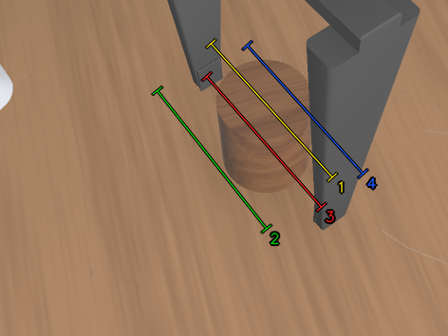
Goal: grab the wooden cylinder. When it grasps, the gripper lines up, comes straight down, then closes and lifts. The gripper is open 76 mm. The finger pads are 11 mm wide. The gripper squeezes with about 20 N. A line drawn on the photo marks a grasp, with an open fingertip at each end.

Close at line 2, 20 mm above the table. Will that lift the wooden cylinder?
No.
